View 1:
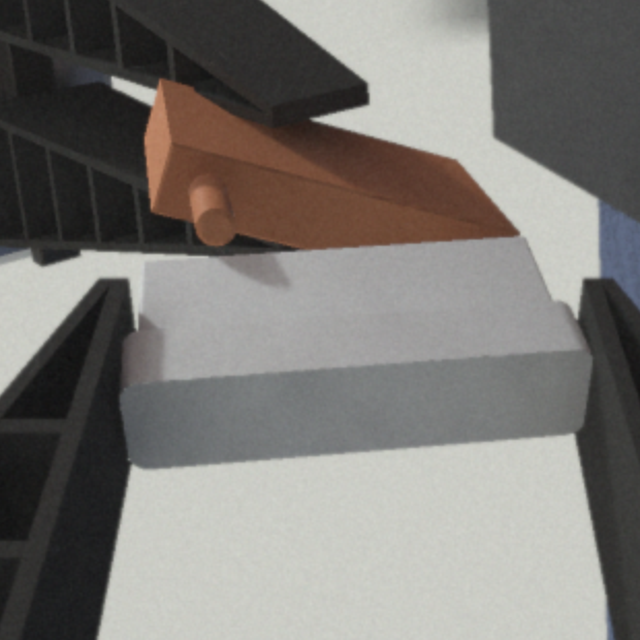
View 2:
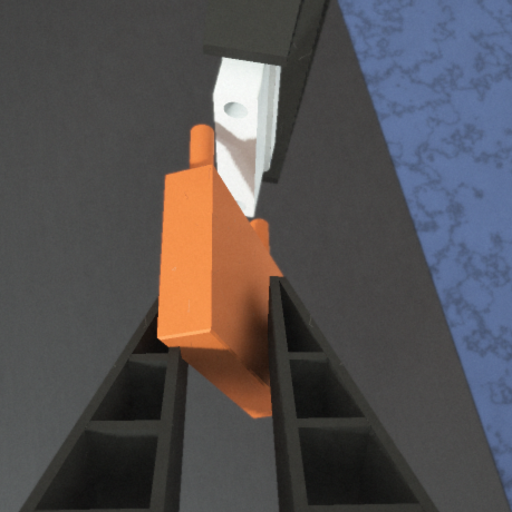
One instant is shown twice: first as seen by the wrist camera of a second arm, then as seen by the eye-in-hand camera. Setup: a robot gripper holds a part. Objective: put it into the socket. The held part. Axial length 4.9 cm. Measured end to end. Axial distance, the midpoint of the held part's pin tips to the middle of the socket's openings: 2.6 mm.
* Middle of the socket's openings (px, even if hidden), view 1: [336, 279]
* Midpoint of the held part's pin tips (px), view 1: [363, 264]
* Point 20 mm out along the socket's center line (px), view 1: [320, 194]
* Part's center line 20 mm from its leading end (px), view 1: [335, 209]
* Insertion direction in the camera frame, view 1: [0.12, 0.59, -0.80]
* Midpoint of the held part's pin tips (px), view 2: [233, 181]
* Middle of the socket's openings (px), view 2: [236, 163]
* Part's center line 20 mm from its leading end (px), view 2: [234, 255]
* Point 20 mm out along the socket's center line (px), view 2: [218, 239]
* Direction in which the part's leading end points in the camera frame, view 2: [-0.02, -0.88, 0.48]
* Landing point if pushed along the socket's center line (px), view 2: [235, 171]
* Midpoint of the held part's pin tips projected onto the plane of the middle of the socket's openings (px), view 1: [366, 276]
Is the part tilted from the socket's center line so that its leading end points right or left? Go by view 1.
Right
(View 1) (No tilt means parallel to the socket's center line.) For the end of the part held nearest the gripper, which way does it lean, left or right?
left
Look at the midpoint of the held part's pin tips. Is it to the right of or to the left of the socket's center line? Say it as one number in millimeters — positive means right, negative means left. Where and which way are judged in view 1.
4
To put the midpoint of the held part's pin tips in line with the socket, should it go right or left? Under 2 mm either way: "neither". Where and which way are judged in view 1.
Left
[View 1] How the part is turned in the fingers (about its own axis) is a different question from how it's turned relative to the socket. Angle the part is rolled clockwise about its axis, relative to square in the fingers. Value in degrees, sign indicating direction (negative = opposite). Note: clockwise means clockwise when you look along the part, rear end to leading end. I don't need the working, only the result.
-21
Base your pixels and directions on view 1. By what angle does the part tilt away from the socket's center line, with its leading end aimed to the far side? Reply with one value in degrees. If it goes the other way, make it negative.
-11
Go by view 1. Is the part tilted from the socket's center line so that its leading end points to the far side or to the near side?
Near side
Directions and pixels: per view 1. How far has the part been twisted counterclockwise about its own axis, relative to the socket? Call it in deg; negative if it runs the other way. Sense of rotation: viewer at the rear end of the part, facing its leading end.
20
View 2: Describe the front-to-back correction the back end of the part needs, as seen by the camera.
Leaning away from the camera
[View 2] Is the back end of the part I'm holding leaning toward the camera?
Yes.
